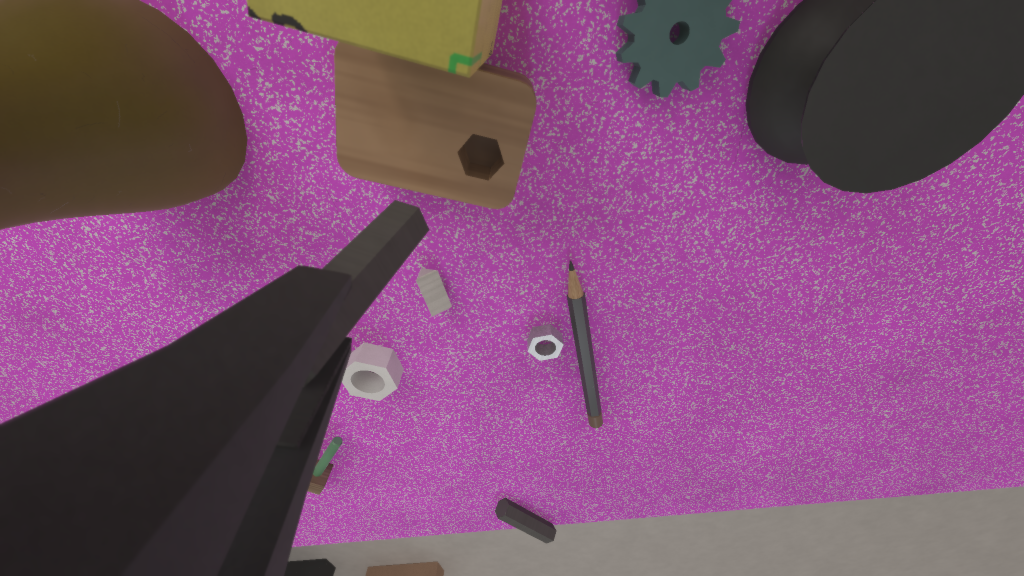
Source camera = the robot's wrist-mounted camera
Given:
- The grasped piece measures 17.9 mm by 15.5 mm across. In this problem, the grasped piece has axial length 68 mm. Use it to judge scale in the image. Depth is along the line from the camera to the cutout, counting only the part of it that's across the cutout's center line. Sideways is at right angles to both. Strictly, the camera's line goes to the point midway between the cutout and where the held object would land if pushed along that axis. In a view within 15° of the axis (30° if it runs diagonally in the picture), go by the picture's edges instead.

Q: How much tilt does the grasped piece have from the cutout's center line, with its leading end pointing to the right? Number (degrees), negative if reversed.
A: 9
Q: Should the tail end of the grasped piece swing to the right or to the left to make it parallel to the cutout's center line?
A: Right
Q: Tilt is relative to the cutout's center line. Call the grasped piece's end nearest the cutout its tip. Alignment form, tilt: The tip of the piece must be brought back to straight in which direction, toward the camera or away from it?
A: The tip must be brought back 9° away from the camera.
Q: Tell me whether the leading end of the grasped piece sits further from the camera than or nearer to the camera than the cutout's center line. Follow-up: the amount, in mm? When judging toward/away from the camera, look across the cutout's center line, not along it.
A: 26.3 mm further
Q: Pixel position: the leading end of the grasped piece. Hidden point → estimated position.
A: (406, 221)
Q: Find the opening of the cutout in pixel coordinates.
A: (481, 157)
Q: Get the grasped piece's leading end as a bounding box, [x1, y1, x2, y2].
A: [385, 201, 427, 241]
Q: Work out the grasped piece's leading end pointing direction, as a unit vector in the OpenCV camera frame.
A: [0.21, -0.60, 0.77]
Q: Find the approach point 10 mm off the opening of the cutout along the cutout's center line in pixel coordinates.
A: (478, 165)
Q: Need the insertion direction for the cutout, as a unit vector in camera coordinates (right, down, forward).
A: [0.01, -0.56, 0.83]
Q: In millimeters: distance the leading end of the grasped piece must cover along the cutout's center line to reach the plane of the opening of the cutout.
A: 24.4 mm
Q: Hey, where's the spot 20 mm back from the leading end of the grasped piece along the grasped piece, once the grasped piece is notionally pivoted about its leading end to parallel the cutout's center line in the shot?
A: (391, 248)
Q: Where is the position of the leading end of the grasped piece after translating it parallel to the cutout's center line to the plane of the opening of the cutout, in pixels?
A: (420, 197)
